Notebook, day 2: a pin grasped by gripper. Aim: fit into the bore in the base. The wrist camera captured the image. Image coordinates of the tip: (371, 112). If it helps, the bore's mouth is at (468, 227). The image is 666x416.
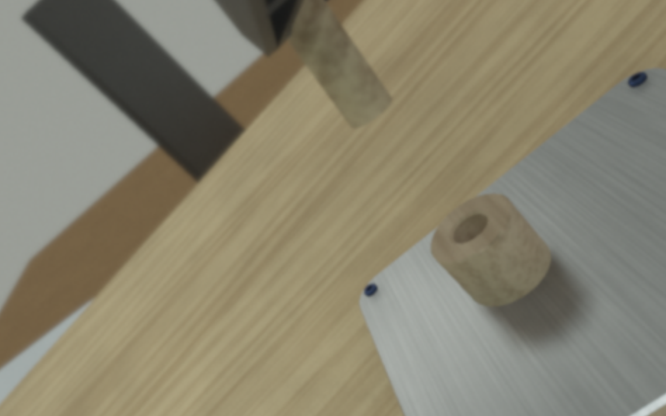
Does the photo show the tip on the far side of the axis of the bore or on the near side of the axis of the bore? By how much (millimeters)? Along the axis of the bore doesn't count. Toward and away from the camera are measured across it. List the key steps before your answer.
Tip at (371, 112), bore at (468, 227)
Gap along the axis ≈ 44.4 mm
Pushed straight in, it lands at (524, 285)
Its miss has a component of 79.8 px to the near side
Scale that way ≈ 3.09 px/mm
Offset = 79.8 / 3.09 = 25.8 mm
So: Near side, 25.8 mm
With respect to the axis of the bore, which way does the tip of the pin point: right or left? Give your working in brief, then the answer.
Tip at (371, 112)
10 mm back along its center line: (334, 60)
If it were straight, that would be at (329, 66)
The difference has a component of 6.9 px right
At about 7.01 px/mm, that's 6.9 / 7.01 = 1.0 mm
Its rear end leans asin(1.0 / 10) = 6° that way, so its tip points left
So: Left
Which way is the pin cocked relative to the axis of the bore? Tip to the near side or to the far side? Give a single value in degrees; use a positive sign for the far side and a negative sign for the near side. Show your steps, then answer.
If it were straight, the pin would be seen about 69° from end-on
It's seen about 73° from end-on
Its rear end leans 73 - 69 = 4° to the far side, so its tip points to the near side
So: -4
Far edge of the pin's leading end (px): (366, 107)
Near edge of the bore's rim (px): (475, 235)
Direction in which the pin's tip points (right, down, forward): [0.63, 0.70, 0.33]
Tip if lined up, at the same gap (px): (335, 77)
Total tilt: 7 degrees
